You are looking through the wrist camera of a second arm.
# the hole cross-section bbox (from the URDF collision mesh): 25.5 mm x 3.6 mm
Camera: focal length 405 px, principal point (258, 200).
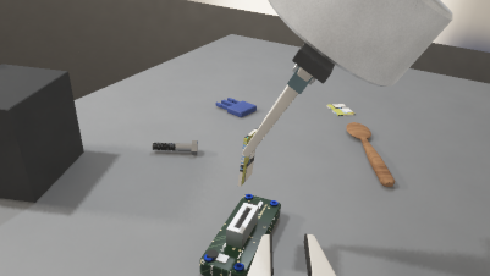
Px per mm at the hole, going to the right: 1.4
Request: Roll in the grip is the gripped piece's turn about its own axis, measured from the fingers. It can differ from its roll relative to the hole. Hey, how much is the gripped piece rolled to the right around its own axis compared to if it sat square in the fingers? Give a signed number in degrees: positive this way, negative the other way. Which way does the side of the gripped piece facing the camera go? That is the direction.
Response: -2
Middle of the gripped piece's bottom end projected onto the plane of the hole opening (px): (242, 215)
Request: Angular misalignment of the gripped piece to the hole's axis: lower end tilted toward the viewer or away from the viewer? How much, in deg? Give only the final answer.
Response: 9° toward
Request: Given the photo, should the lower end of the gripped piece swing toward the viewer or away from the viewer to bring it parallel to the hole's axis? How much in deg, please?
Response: 9° away
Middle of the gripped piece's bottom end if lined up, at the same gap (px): (245, 181)
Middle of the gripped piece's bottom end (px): (245, 179)
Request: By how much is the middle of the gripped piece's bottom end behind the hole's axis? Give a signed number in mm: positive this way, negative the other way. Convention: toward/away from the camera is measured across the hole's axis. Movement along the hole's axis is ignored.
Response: 1.9
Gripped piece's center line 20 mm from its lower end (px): (249, 151)
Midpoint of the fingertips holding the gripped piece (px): (251, 144)
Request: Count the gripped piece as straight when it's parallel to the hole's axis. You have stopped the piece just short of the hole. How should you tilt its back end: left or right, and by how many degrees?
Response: Left, 4°
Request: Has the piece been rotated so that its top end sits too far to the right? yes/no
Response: yes
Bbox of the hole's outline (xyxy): [234, 206, 251, 228]
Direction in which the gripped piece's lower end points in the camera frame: [-0.14, 0.89, 0.44]
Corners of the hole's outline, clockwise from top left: (247, 206), (251, 207), (239, 228), (234, 226)
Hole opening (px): (243, 217)
